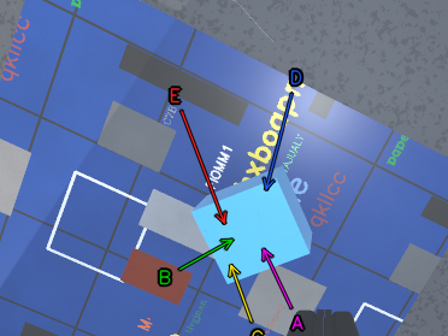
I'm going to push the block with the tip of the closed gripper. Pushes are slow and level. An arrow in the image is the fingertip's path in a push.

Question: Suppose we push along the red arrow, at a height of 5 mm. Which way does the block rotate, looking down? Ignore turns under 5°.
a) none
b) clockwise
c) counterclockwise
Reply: c
